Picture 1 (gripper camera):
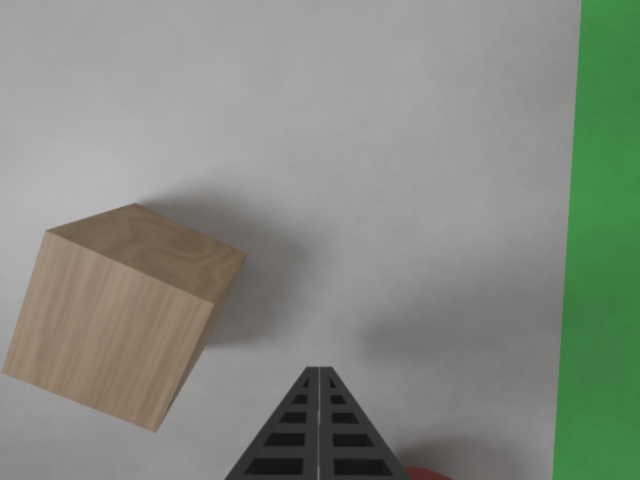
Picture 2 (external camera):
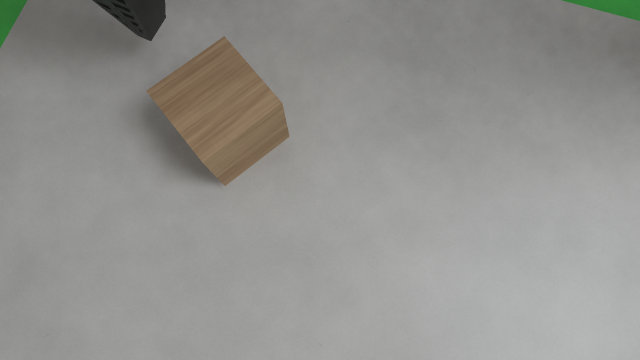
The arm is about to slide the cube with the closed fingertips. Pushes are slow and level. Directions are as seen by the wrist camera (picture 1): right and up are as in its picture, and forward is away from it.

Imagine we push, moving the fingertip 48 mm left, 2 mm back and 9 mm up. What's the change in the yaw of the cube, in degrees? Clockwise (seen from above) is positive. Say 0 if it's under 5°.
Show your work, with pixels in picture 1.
The push goes from (319, 386) to (171, 362).
In picture 1, it goes mostly left.
The center of mass is at (144, 304). Projected to the push's height, it's at (138, 309).
The push's line passes below the center of mass.
Pushing left, below the center of mass, turns it clockwise.
Answer: 20
